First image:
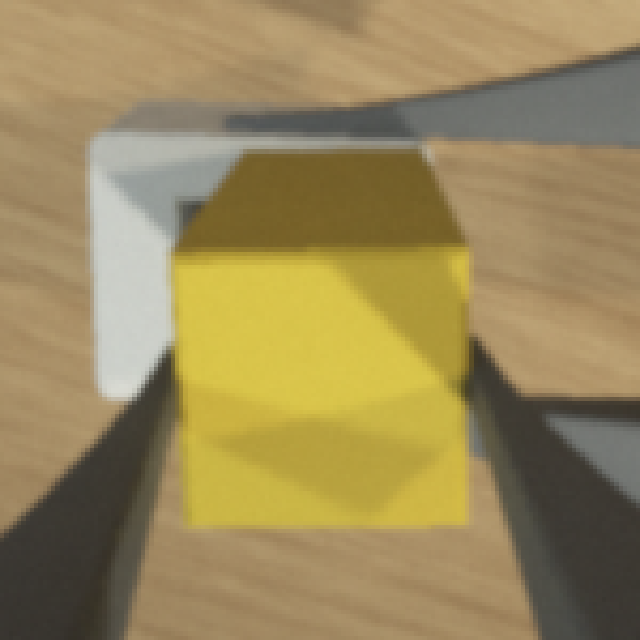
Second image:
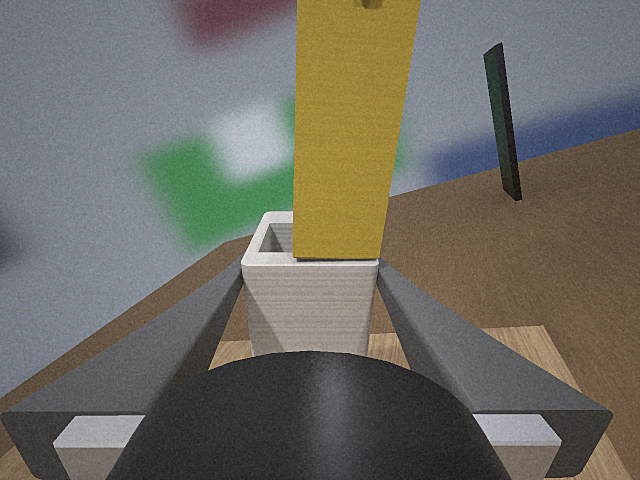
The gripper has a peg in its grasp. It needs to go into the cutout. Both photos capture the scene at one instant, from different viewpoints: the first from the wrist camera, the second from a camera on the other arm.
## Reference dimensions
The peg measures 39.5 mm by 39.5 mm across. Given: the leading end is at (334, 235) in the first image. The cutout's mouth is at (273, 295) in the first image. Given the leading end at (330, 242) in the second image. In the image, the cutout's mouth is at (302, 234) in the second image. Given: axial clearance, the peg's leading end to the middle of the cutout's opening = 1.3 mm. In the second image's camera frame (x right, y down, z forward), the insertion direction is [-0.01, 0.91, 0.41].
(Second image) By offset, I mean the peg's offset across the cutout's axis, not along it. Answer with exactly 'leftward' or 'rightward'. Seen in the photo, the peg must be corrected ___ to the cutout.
leftward

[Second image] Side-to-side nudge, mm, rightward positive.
-15.4 mm

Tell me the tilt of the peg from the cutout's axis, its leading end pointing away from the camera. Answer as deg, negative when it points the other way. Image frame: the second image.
-1

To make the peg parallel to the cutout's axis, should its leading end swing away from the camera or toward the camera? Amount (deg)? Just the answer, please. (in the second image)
away, 1°

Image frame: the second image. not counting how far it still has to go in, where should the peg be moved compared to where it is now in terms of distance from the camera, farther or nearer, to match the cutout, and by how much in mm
farther, 13.3 mm

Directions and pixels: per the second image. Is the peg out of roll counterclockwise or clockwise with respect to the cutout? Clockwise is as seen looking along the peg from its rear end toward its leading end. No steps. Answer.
counterclockwise

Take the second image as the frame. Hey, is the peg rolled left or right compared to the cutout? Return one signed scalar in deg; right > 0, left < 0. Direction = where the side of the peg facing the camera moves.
3

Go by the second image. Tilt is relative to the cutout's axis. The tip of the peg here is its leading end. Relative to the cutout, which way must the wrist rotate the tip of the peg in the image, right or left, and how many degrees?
Right, 2 degrees

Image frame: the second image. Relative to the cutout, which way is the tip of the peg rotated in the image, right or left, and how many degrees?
Left, 2 degrees

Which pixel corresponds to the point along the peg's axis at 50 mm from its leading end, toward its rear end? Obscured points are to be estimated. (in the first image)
(330, 287)

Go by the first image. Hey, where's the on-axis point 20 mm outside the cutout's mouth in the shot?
(269, 321)

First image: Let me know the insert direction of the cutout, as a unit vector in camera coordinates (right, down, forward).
[0.02, -0.33, 0.94]

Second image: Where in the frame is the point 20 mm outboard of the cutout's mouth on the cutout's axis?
(302, 200)

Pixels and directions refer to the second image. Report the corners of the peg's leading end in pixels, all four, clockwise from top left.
(294, 229), (357, 230), (375, 259), (295, 258)

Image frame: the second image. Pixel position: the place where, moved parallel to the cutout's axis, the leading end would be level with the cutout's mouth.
(330, 244)

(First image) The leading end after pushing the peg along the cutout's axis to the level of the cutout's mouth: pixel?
(334, 233)

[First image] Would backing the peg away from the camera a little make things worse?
No

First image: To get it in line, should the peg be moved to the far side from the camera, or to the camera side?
To the far side from the camera, 15.8 mm.

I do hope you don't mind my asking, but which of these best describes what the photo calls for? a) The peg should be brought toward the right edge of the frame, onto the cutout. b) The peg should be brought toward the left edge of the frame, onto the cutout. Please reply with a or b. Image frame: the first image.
b

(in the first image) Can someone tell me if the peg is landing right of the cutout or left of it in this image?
It's landing right of it.
